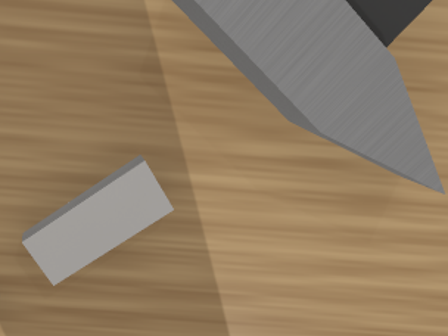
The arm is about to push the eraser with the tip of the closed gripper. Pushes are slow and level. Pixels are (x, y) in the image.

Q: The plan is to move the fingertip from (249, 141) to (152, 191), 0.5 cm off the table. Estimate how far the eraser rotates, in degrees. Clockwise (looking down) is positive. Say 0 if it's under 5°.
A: 0
